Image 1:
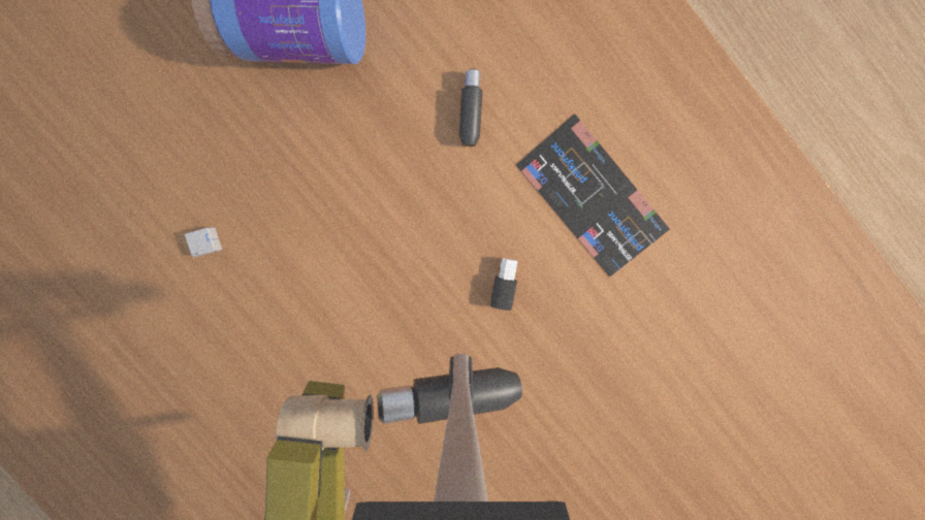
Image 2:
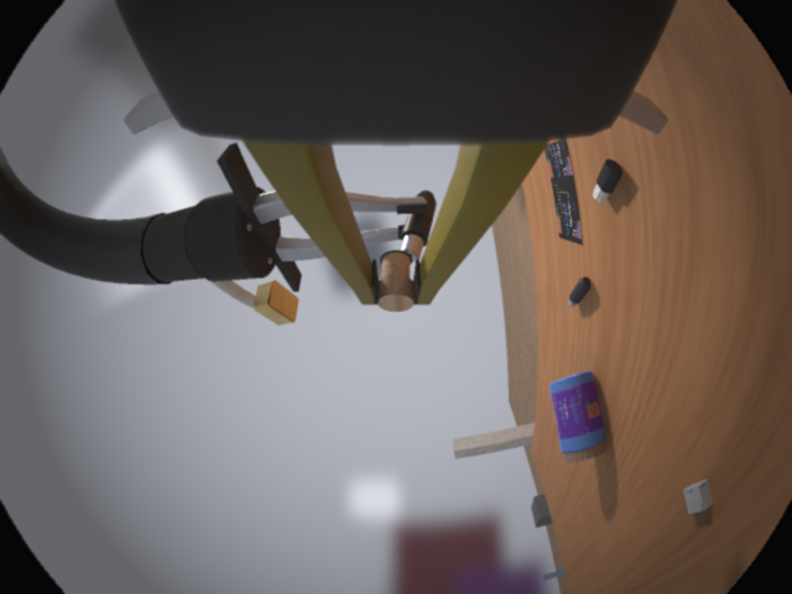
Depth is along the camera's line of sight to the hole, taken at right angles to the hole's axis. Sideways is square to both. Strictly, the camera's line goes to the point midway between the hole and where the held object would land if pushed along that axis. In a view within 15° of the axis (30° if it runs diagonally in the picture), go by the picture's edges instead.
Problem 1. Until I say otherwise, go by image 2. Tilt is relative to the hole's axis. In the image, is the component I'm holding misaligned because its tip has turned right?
No
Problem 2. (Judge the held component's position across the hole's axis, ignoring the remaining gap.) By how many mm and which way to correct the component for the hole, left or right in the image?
7.0 mm left
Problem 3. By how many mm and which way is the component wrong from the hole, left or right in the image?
7.0 mm right
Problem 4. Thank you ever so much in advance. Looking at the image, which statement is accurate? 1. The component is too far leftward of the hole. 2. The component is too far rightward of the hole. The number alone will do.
2
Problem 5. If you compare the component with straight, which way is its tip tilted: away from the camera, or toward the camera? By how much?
Away from the camera, 2 degrees
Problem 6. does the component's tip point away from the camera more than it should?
yes
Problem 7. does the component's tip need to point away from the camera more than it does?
no
